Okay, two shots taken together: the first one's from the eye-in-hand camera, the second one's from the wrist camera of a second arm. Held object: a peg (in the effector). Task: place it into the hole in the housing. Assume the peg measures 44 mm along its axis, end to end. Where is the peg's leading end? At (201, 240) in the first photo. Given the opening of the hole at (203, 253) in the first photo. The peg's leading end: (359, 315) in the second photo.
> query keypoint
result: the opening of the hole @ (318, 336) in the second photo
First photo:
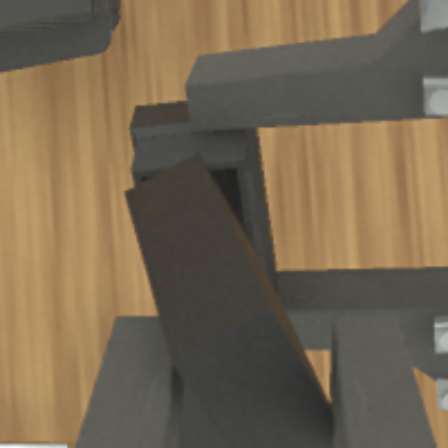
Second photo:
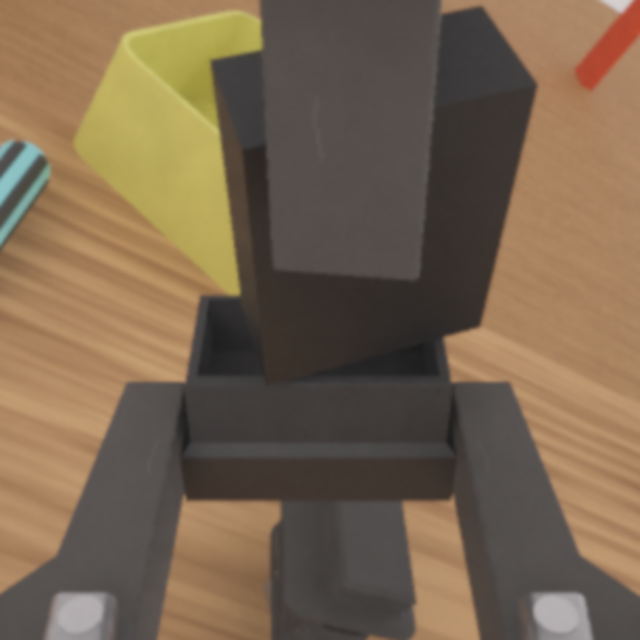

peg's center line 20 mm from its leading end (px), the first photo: (228, 308)
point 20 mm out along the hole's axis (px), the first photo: (196, 325)
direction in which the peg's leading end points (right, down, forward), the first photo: [-0.26, -0.43, 0.87]
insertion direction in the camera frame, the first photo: [0.00, -0.46, 0.89]
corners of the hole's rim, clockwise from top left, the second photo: (208, 299), (428, 299), (440, 376), (196, 376)
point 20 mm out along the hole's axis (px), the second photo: (318, 221)
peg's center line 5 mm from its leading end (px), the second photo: (360, 294)
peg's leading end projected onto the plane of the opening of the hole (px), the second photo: (358, 340)
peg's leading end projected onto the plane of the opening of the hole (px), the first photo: (203, 225)
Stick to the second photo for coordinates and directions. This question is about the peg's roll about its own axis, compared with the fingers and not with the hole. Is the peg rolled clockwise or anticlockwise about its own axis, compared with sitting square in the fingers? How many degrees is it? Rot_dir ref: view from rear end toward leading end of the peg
24 degrees anticlockwise
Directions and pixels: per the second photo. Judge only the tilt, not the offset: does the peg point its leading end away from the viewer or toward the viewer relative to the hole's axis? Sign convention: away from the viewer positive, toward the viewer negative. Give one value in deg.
15
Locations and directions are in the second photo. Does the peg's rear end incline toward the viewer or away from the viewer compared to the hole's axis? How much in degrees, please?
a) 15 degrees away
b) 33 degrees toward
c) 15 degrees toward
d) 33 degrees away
c
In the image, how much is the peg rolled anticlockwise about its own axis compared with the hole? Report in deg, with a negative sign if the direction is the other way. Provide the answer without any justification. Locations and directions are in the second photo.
17
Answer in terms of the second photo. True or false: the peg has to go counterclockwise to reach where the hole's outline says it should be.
False.
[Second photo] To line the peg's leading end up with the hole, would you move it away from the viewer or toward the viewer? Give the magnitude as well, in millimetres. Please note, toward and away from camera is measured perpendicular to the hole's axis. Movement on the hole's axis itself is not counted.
0.7 mm away
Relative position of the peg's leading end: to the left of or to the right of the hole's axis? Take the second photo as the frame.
right
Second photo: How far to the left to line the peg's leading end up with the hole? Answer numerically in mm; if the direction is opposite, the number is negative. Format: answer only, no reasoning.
5.8
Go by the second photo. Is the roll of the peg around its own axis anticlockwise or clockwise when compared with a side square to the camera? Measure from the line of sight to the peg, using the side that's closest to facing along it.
anticlockwise
